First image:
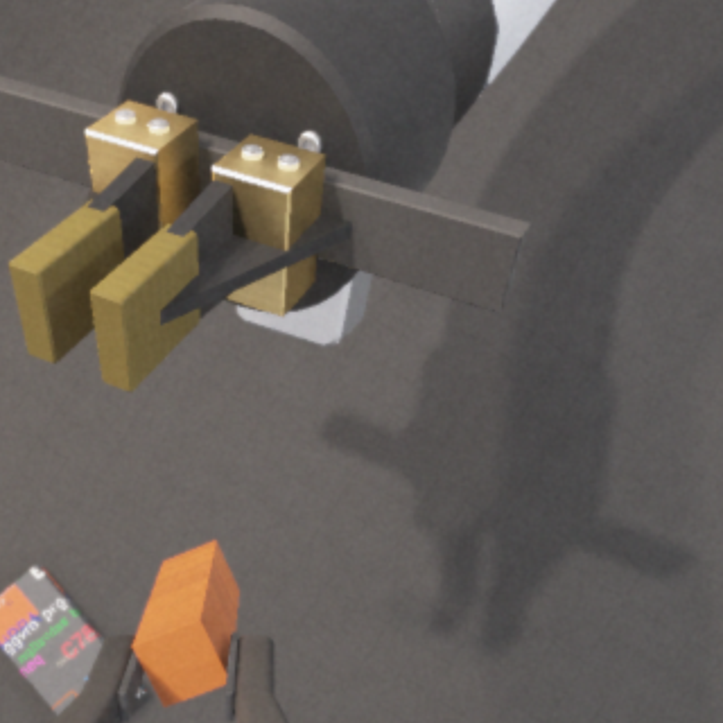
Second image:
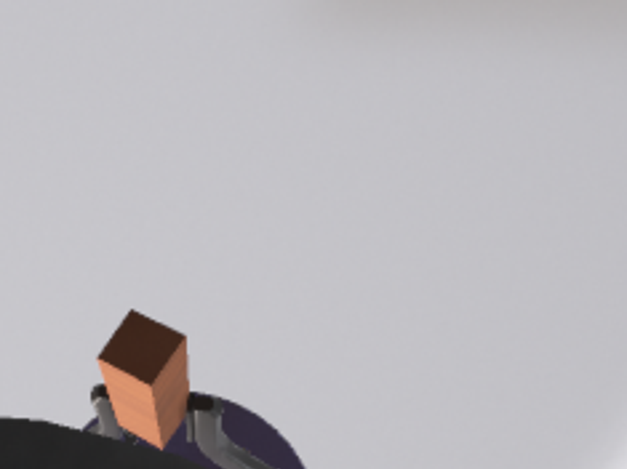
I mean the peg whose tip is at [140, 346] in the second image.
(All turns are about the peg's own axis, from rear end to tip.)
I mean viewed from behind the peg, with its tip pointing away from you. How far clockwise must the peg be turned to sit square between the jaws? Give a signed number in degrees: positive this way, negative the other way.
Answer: 23
